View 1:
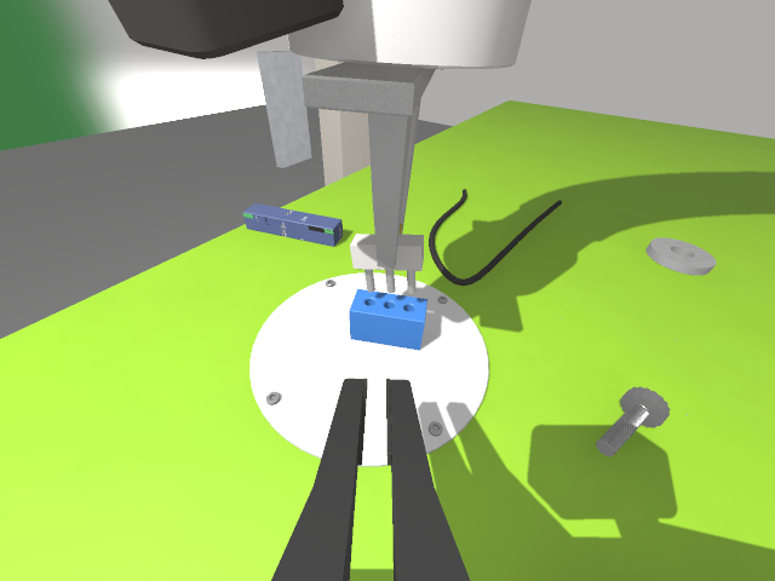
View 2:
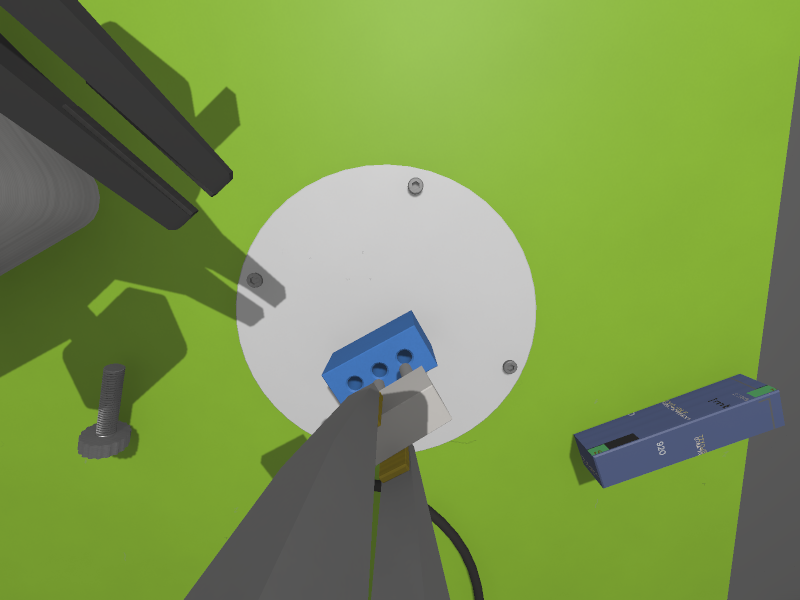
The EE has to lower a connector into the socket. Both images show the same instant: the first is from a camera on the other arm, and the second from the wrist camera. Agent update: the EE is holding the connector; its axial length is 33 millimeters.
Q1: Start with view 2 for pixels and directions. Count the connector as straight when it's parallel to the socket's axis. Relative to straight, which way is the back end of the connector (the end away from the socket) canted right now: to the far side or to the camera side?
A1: Camera side
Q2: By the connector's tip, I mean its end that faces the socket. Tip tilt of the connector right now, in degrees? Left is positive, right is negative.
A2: +7°
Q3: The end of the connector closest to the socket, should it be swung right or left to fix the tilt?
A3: It should be swung right.
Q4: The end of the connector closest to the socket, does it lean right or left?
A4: It leans left.
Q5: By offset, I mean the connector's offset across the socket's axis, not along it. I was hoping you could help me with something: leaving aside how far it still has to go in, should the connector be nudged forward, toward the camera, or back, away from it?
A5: forward
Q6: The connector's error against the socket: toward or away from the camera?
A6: Away
